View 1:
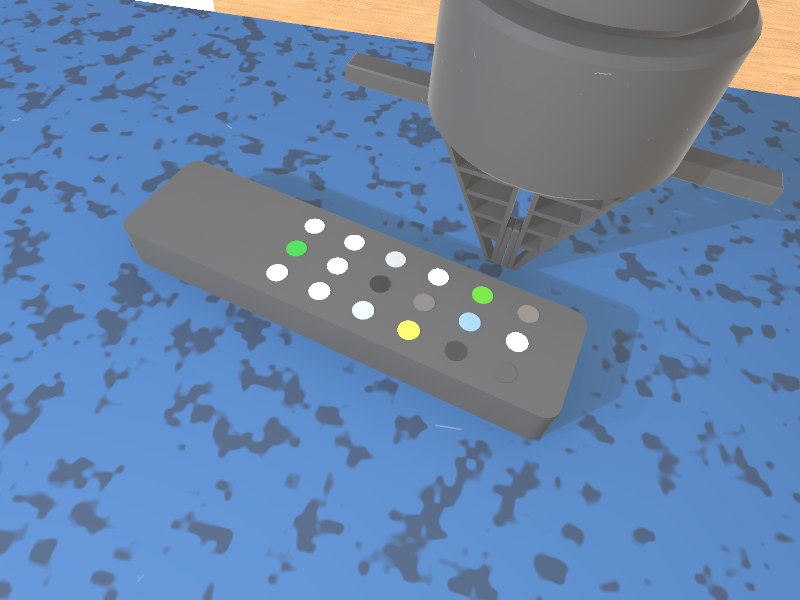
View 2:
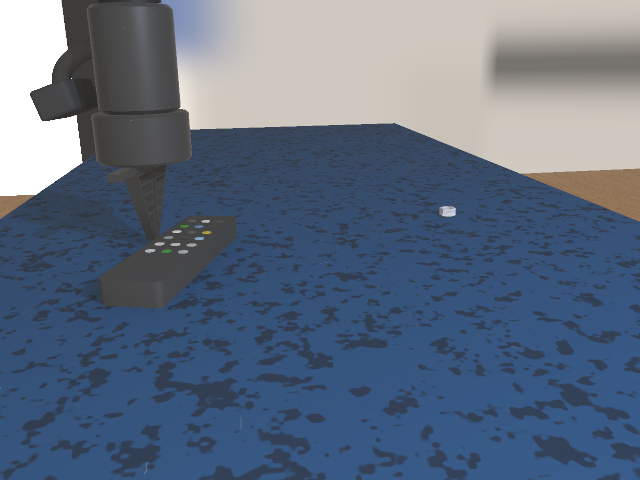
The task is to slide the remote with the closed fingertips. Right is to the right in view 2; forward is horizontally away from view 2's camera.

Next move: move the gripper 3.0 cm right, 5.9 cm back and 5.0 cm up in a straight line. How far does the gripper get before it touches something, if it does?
All the way
